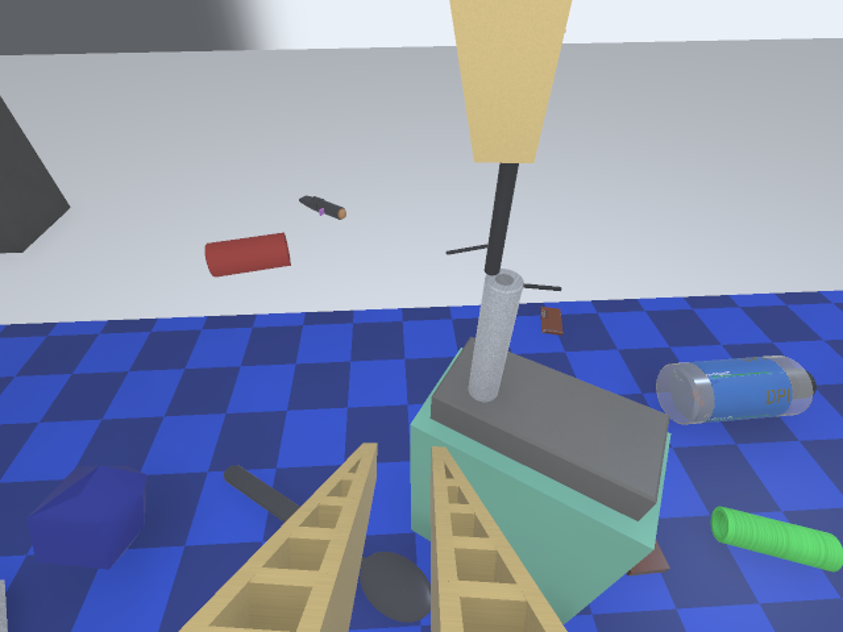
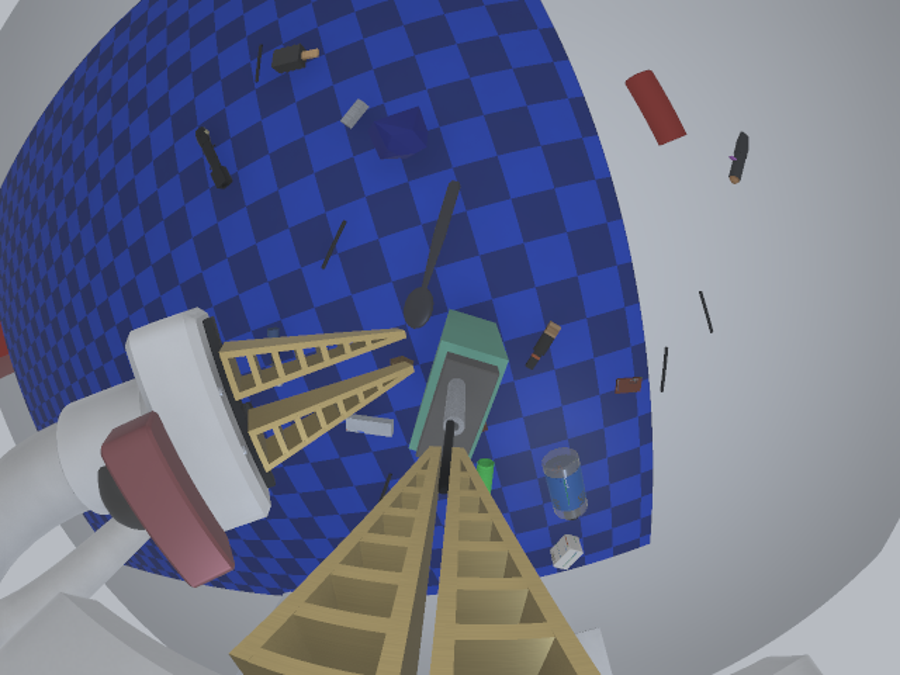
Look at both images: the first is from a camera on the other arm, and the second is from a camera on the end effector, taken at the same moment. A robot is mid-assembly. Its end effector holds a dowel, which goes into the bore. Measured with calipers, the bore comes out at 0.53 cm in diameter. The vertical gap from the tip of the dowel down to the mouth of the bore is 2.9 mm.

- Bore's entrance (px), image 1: [504, 279]
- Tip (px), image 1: [491, 272]
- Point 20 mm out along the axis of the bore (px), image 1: [516, 217]
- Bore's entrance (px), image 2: [453, 426]
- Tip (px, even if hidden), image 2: [450, 422]
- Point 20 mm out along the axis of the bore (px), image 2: [452, 448]
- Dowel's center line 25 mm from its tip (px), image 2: [447, 450]
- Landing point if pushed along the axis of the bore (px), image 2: [450, 419]
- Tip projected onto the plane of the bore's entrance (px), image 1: [490, 280]

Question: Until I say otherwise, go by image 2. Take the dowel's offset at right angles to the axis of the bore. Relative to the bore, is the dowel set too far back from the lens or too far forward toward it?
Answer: Too far forward toward the lens, 4 mm.

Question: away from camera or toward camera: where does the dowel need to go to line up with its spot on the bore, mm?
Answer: away from camera, 4 mm

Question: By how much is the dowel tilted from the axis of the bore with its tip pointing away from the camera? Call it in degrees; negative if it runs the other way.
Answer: 0

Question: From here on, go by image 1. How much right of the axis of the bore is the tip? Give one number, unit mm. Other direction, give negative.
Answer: -4

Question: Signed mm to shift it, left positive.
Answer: -4 mm

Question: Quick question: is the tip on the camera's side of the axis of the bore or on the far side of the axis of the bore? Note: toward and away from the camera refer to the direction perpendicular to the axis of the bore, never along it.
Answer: Camera's side
